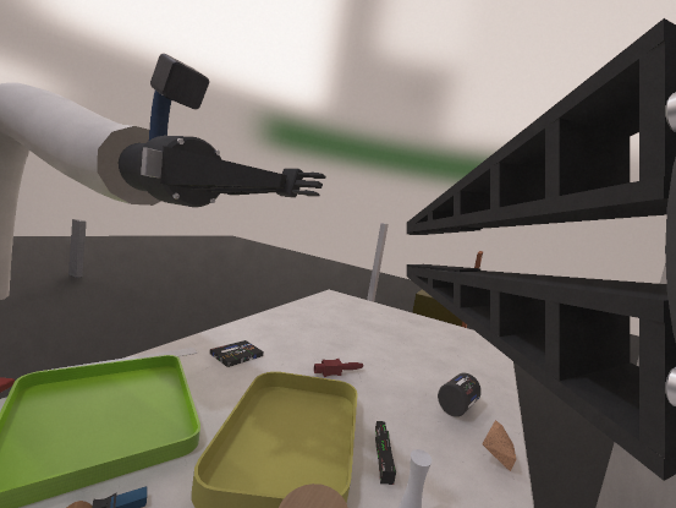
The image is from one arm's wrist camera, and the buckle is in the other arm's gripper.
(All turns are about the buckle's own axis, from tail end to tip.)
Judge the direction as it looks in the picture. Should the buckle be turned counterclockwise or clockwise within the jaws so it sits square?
counterclockwise

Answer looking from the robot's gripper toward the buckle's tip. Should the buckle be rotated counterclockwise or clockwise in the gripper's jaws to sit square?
clockwise

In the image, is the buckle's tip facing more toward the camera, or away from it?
toward

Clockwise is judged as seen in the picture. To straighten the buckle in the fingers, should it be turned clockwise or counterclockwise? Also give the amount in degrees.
counterclockwise, 16°

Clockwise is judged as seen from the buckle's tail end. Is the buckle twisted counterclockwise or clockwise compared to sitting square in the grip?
counterclockwise
